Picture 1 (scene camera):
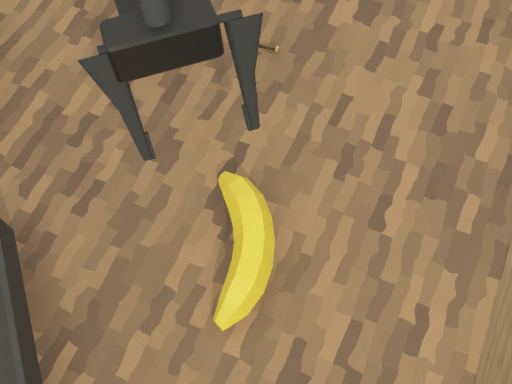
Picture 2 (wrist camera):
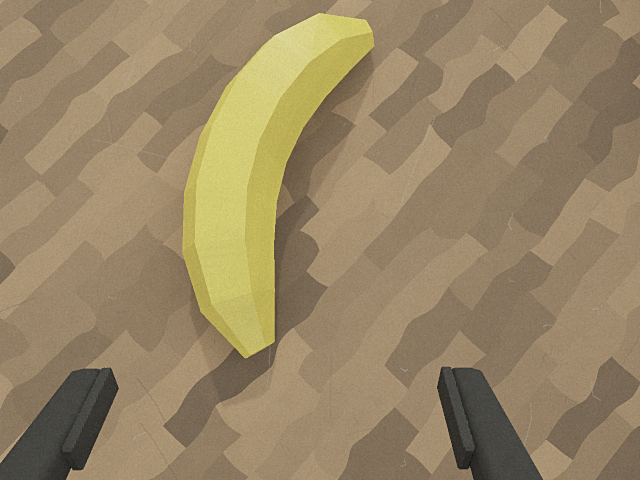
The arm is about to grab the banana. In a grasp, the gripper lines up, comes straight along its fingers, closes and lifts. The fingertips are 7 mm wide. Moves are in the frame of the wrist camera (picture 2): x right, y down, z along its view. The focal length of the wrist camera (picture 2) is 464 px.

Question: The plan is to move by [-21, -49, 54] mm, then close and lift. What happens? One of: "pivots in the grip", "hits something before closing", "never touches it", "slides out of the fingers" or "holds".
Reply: holds

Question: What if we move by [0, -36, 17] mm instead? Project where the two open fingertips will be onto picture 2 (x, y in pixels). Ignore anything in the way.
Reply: [144, 222] and [422, 221]
